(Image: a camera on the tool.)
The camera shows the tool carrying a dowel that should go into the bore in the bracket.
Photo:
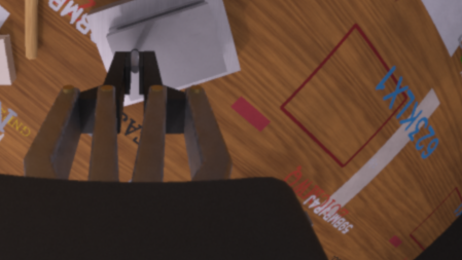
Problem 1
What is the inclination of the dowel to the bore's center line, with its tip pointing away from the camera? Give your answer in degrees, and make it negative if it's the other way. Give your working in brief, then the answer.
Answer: If it were straight, the dowel would be seen about 19° from end-on
It's seen about 14° from end-on
Its back end leans 19 - 14 = 5° closer to the camera, so its tip points farther from the camera
Answer: 5
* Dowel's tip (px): [134, 53]
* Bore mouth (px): [134, 53]
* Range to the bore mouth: 21.4 cm
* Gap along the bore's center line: 1.6 mm
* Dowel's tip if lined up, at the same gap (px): [134, 54]
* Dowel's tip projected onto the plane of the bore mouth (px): [134, 52]
